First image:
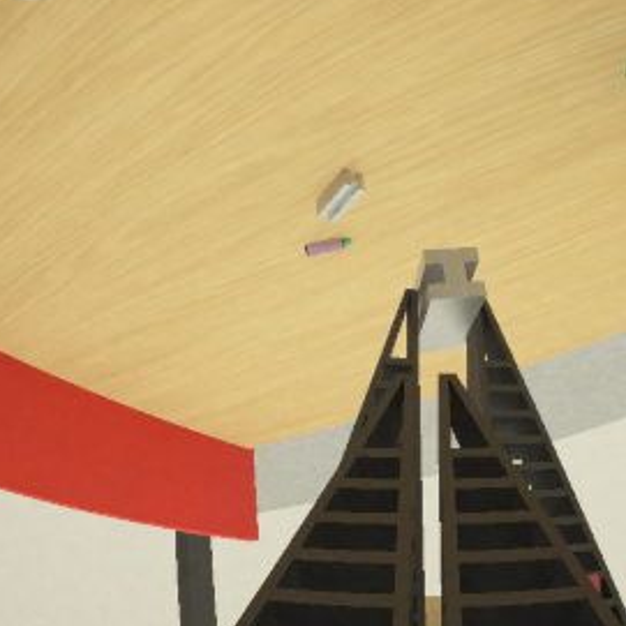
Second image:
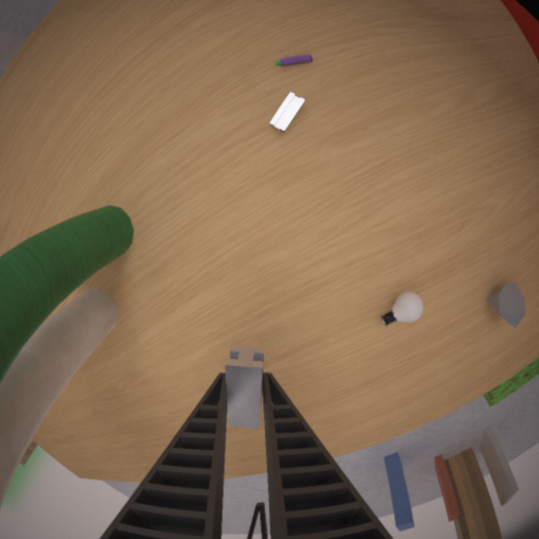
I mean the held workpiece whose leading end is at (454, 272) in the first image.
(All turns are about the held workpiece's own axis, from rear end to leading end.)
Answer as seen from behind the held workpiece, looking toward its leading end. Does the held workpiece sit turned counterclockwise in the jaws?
No

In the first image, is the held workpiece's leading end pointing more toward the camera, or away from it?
Toward
